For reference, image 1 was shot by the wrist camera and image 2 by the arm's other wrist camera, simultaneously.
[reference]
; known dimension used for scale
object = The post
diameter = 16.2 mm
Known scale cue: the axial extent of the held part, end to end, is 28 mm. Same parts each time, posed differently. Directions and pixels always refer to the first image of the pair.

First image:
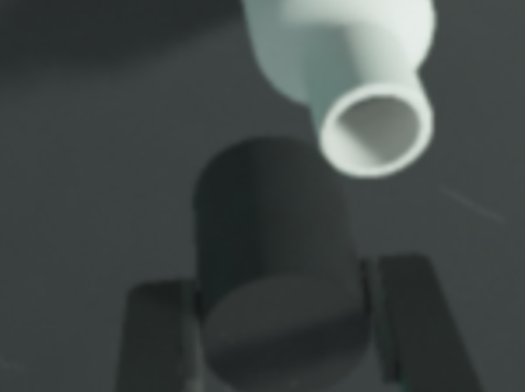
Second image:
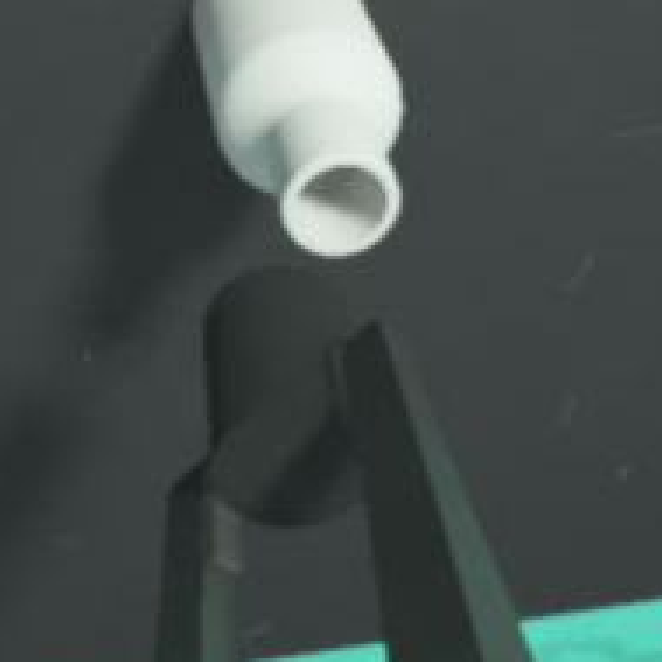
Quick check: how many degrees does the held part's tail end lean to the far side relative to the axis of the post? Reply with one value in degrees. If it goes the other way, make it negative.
-3

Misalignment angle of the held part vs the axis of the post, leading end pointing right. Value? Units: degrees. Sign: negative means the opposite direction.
2

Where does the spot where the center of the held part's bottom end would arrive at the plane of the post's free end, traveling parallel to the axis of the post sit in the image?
(261, 162)

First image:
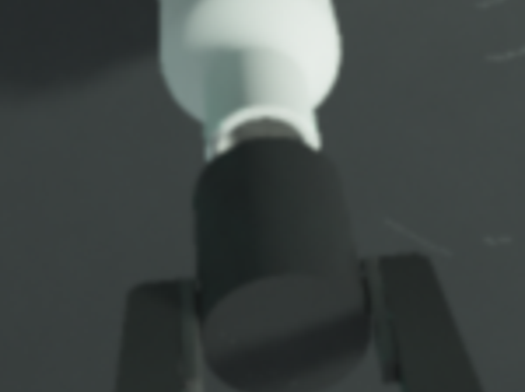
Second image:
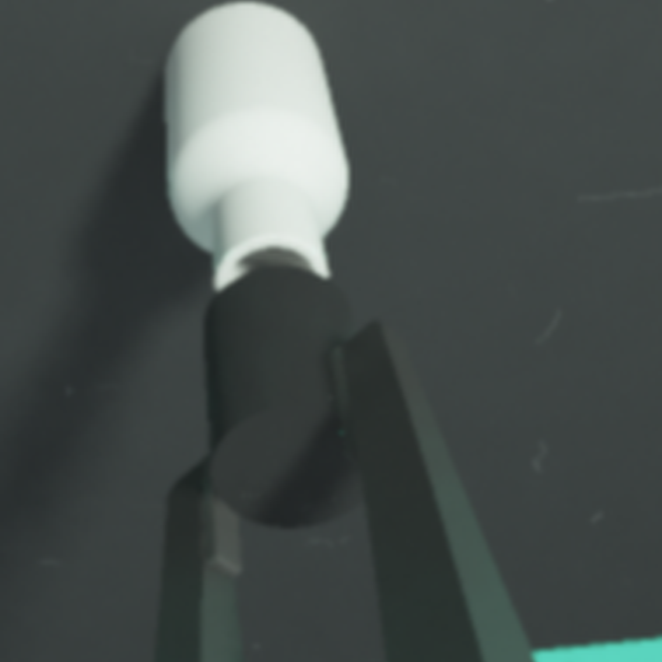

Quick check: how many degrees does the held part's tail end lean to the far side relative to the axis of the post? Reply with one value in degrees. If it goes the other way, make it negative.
0

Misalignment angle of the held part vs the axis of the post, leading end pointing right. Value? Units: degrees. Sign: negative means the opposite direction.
0

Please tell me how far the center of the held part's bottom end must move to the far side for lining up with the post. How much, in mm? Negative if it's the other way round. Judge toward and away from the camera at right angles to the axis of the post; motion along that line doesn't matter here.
0

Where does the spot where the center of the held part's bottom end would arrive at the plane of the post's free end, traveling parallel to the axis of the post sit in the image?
(262, 154)

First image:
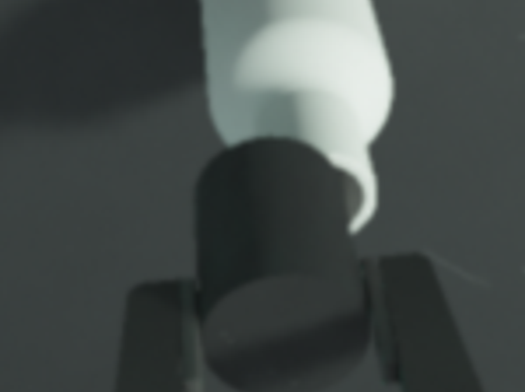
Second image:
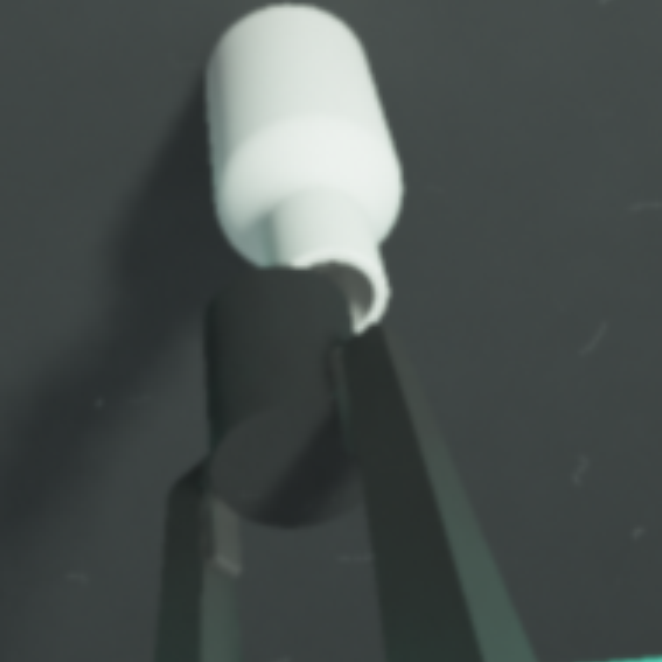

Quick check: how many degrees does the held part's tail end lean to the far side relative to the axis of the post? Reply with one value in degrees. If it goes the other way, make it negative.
0

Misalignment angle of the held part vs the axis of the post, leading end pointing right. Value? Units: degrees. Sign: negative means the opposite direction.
0

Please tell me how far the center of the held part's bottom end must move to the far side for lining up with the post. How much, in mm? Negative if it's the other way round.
4

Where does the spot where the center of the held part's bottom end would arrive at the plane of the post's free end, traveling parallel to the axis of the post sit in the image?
(267, 188)

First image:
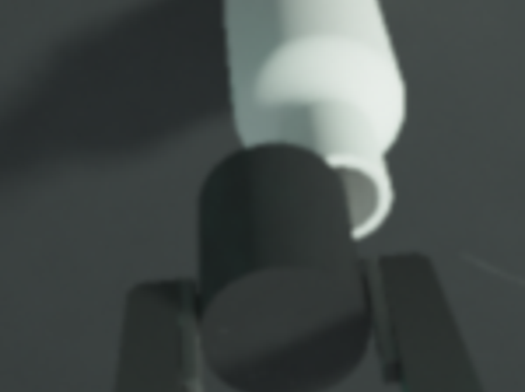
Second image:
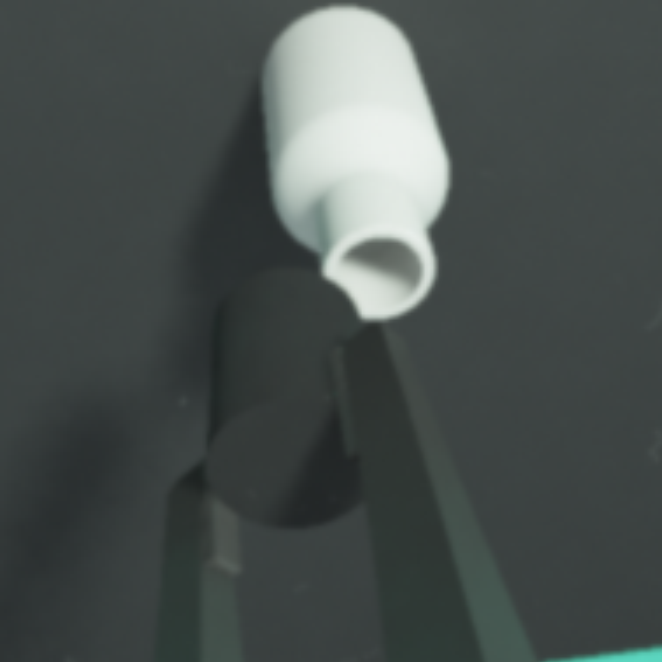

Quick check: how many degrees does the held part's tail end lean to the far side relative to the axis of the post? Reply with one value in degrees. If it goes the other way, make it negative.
-2

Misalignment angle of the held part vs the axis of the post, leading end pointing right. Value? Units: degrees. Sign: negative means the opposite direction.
1

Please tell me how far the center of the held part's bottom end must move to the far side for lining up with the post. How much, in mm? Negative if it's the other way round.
11

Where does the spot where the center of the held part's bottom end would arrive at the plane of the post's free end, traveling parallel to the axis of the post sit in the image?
(266, 154)

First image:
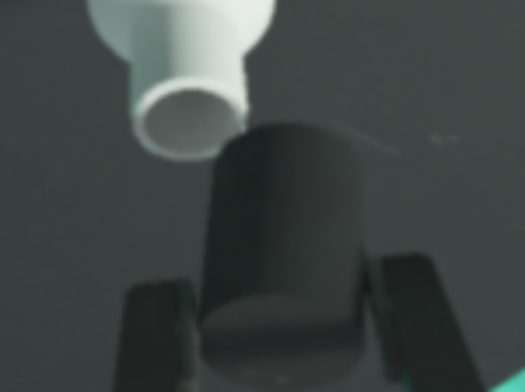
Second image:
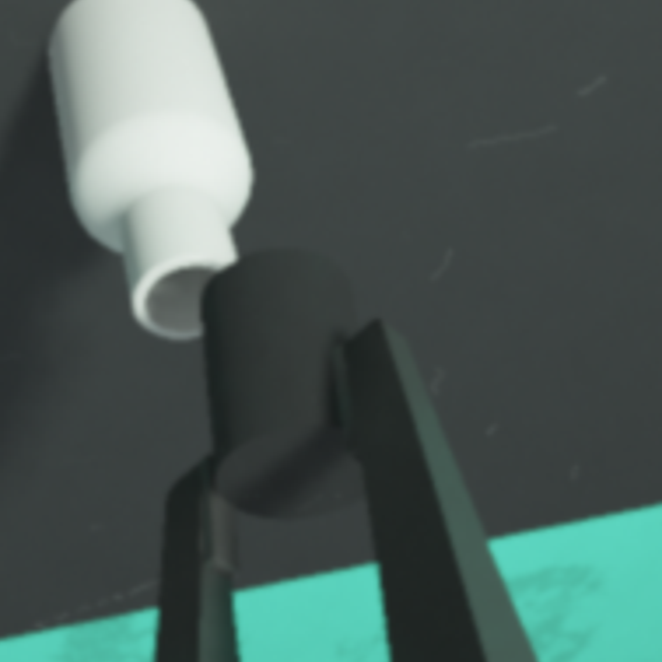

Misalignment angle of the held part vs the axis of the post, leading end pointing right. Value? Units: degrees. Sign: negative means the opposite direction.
8

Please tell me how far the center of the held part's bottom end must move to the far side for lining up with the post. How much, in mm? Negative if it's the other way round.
-2

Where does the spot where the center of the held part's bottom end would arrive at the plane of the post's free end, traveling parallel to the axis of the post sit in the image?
(281, 122)

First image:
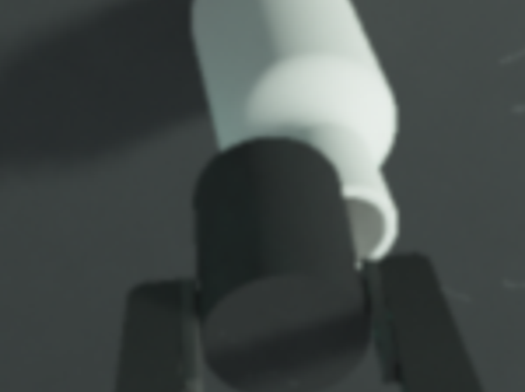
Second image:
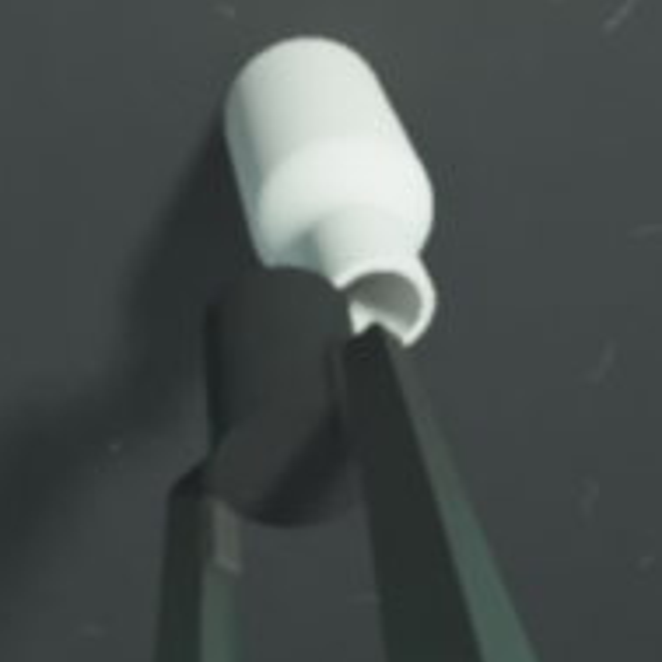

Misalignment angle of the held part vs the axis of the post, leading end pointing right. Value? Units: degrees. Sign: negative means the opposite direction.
5

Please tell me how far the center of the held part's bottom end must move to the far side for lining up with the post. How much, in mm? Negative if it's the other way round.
11

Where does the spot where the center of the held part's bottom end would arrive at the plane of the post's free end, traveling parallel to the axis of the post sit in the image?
(266, 191)
